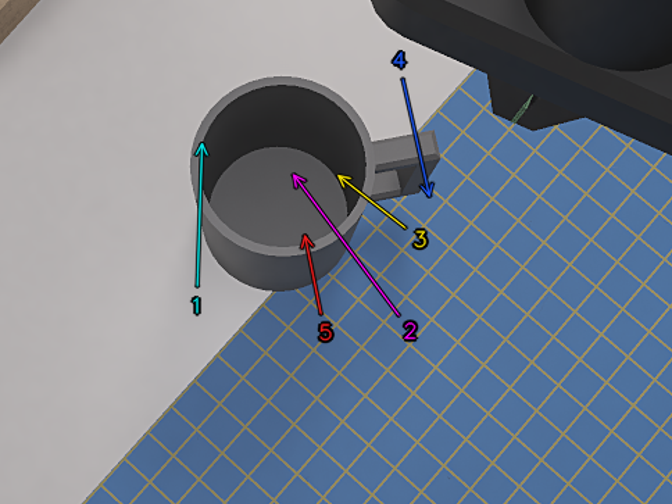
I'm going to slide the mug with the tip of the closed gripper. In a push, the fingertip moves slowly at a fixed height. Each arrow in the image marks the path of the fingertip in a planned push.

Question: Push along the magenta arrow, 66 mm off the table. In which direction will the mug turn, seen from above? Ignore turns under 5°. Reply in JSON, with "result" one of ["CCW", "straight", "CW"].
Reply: {"result": "straight"}
